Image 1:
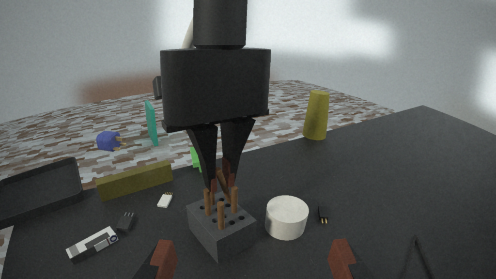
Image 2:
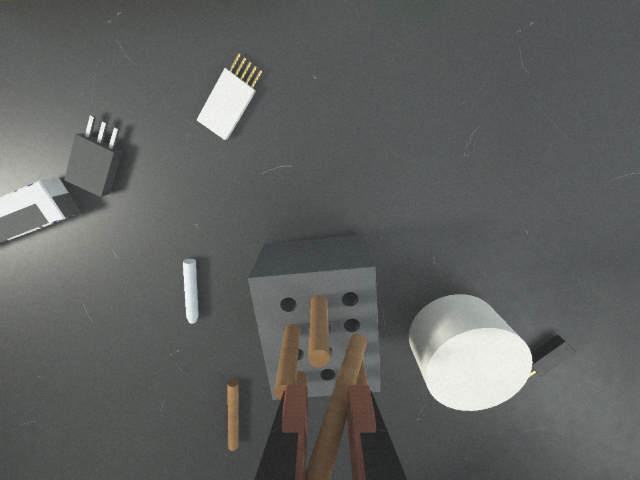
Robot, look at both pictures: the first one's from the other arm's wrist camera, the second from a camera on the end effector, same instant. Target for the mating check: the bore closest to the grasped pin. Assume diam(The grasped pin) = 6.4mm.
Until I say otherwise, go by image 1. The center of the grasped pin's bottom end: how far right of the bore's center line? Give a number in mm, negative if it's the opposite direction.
3
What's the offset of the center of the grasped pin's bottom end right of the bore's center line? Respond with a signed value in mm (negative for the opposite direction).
3
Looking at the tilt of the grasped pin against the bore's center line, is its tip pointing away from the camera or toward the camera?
Away
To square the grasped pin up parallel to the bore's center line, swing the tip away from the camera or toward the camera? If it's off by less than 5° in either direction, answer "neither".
Toward
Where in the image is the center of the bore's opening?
(227,205)
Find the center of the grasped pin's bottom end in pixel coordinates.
(230,201)
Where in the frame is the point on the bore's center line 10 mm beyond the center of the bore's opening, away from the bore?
(227,198)
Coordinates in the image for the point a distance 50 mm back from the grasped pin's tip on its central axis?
(218,171)
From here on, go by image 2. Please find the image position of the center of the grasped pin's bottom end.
(358,339)
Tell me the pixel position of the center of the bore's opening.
(352,325)
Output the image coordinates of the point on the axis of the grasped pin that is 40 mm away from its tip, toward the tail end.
(326,445)
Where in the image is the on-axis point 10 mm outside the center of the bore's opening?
(354,341)
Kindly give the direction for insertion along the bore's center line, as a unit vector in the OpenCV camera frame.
[0.00, -0.34, 0.94]
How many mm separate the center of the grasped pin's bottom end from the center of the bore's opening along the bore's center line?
7 mm
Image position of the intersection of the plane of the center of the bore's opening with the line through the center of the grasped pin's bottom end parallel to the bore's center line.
(356,329)
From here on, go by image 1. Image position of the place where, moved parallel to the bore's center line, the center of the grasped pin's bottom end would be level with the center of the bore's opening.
(230,205)
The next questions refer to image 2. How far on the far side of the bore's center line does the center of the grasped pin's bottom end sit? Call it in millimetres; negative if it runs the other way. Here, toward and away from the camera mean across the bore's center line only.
2
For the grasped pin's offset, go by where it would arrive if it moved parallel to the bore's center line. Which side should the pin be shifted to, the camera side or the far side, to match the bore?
The camera side, 2 mm.
